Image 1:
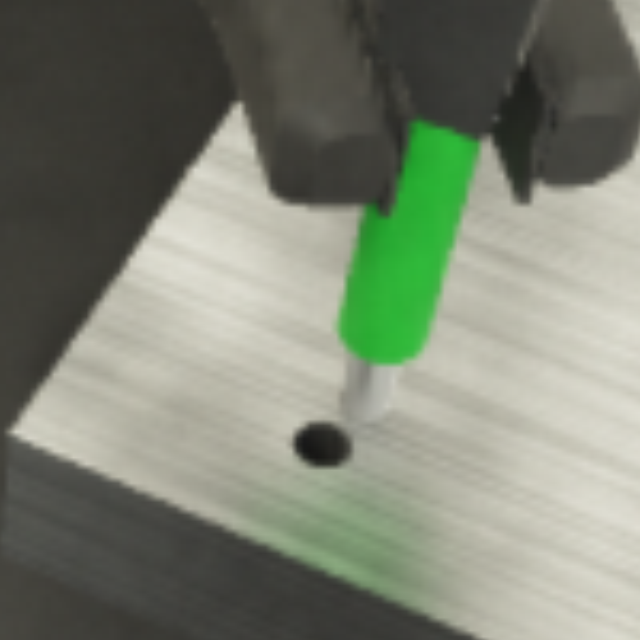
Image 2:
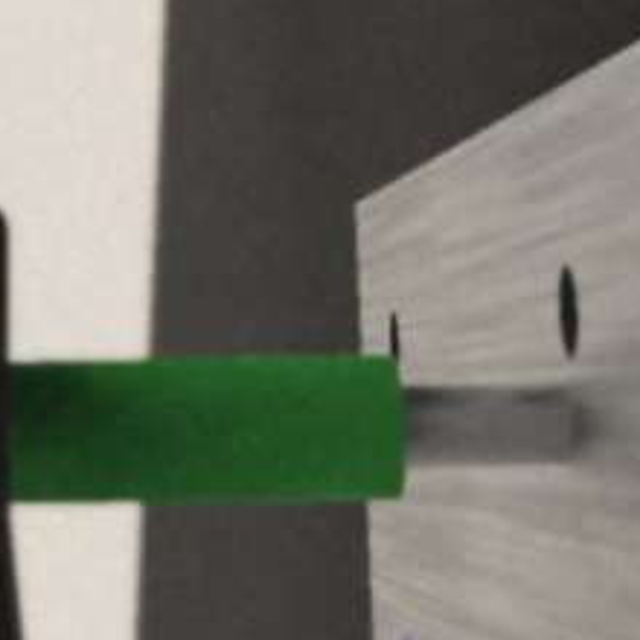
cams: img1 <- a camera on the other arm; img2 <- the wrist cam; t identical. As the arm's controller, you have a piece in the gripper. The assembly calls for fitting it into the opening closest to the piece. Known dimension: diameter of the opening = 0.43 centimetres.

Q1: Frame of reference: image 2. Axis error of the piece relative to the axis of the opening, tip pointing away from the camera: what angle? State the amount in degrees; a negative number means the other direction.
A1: -1
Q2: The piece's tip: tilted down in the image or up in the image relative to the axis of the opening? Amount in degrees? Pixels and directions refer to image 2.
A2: 0°
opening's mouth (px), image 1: (322, 444)
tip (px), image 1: (364, 402)
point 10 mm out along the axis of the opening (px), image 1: (341, 358)
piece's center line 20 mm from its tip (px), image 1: (409, 223)
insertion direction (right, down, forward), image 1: [-0.04, 0.66, 0.75]
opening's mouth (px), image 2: (568, 311)
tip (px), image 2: (566, 424)
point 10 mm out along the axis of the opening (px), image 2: (366, 313)
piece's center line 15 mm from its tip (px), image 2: (262, 428)
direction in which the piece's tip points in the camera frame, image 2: [1.00, -0.02, 0.00]
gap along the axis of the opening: 0.0002 m
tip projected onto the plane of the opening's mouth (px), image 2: (569, 424)
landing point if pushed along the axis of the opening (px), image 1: (363, 404)
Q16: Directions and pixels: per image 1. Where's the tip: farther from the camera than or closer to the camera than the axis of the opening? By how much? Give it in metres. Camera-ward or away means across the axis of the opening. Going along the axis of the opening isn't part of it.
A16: 0.0050 m farther
